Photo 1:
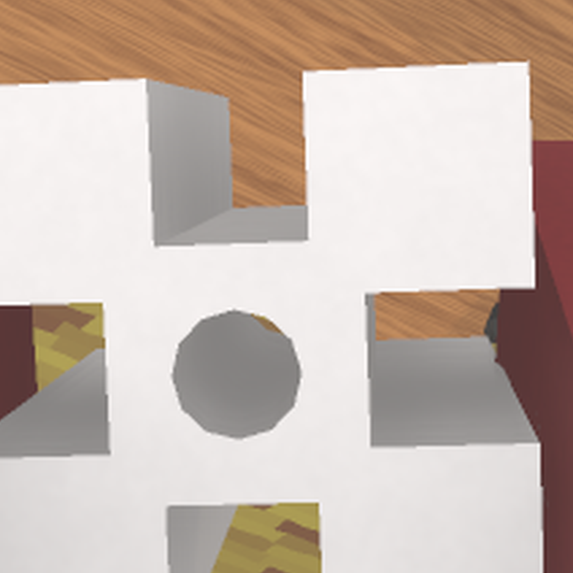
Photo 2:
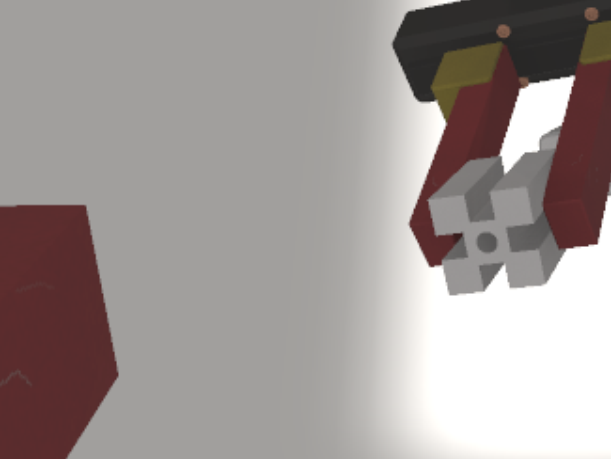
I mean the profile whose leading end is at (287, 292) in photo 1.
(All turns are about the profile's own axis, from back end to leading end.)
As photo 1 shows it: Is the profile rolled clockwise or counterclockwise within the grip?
counterclockwise
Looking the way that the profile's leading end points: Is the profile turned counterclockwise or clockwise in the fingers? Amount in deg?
counterclockwise, 2°
